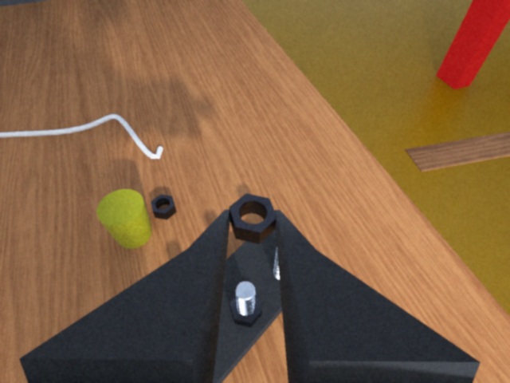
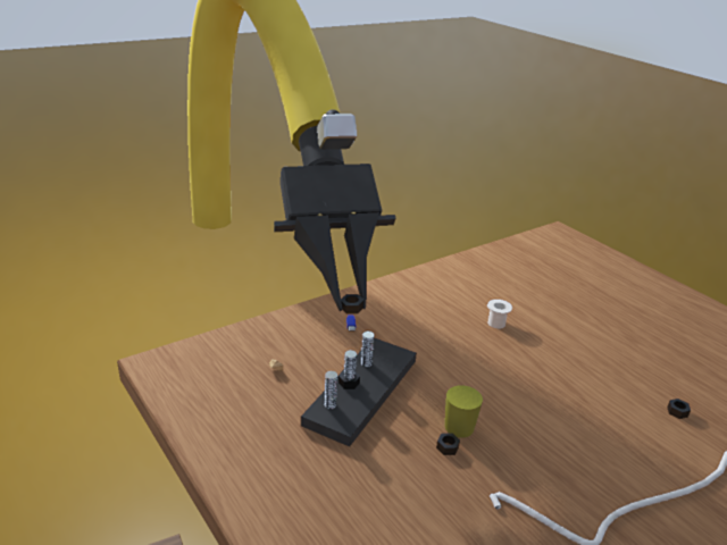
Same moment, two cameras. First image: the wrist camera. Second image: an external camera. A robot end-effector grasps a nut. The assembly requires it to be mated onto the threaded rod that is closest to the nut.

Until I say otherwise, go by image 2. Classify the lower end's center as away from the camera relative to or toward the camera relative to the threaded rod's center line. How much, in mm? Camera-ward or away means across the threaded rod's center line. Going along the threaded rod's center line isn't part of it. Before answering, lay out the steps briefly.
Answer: Image 2: lower end at (352, 308), threaded rod at (350, 353)
Image 1: lower end at (251, 224), threaded rod at (245, 290)
Let g be the gap along the axis, d the offset away from image 2's camera, and s the offset to the right in image 2
s ≈ -1.4 mm
In image 2 it looks 42.6 mm out along the axis: 0.8 g + 0.6 d = 42.6
In image 1 it looks 29.4 mm out along the axis: 0.37 g - 0.88 d + 0.28 s = 29.4
Solving: g = 59.8 mm, d = -8.7 mm
So: toward, 8.7 mm

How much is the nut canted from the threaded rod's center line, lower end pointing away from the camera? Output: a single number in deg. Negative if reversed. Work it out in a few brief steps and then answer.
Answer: If it were straight, the nut would be seen about 57° from end-on
It's seen about 56° from end-on
Its rear end leans 57 - 56 = 1° toward the camera, so its lower end points away from the camera
So: 1

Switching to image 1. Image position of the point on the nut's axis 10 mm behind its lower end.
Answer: (253, 212)

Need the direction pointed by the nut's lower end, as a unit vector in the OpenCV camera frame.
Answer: [-0.06, 0.63, 0.77]

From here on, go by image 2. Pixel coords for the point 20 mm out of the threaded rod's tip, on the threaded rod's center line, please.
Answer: (351, 337)

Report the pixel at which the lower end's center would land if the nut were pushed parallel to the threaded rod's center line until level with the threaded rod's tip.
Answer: (349, 358)

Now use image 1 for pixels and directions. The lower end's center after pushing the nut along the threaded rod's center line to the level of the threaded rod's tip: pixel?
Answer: (251, 277)

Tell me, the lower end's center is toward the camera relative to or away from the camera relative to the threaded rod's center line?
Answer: away

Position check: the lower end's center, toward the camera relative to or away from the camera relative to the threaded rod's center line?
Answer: away
